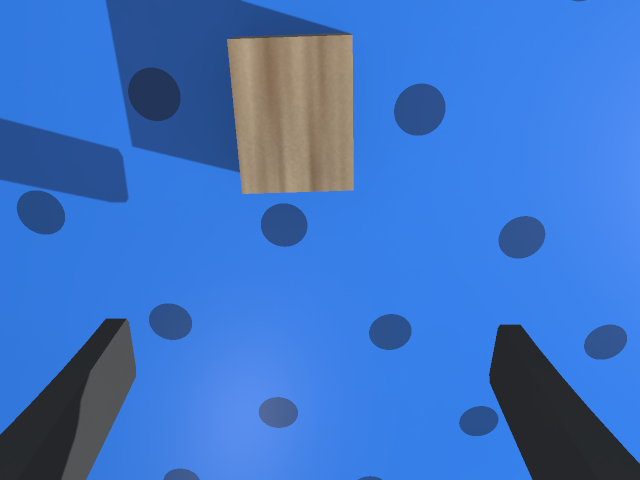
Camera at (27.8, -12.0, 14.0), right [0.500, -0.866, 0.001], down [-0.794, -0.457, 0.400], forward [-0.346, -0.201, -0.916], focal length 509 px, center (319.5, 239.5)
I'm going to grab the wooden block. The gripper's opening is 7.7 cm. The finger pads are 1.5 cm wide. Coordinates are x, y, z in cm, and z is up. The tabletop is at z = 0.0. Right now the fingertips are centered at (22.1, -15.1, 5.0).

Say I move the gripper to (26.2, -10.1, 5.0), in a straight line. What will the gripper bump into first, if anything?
Nothing

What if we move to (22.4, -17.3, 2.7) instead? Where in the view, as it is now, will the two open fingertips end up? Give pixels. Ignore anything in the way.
(246, 321) and (541, 326)

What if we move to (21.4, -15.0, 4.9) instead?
(114, 365) and (467, 370)
